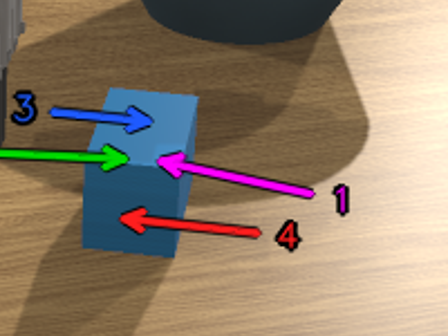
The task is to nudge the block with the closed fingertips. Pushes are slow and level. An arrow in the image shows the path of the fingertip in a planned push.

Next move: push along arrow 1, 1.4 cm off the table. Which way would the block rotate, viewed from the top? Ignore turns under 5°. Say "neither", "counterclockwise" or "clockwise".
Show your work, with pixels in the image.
The push goes from [310, 193] to [162, 161].
In the image, it goes mostly left.
The center of mass is at [141, 170]. Projected to the push's height, it's at [140, 175].
The push's line passes above the center of mass.
Pushing left, above the center of mass, turns it counterclockwise.
Answer: counterclockwise
